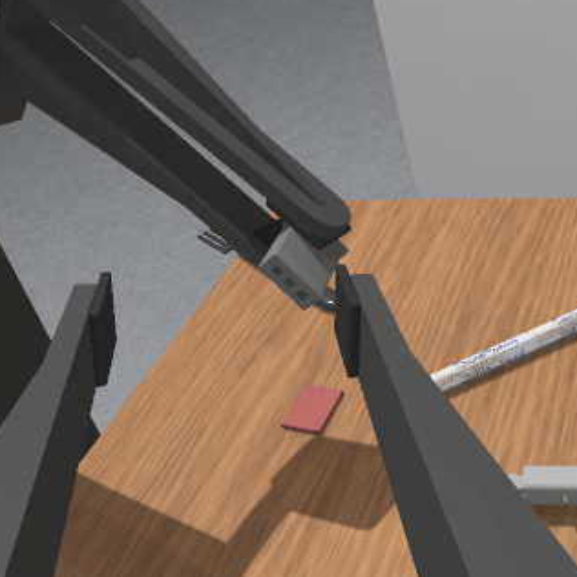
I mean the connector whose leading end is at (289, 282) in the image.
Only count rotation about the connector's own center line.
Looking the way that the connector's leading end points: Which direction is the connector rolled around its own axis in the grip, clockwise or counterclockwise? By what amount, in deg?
16° counterclockwise
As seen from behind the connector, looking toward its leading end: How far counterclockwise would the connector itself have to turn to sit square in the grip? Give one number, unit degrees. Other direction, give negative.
-16
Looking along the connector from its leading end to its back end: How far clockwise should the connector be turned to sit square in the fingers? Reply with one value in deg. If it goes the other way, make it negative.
-16
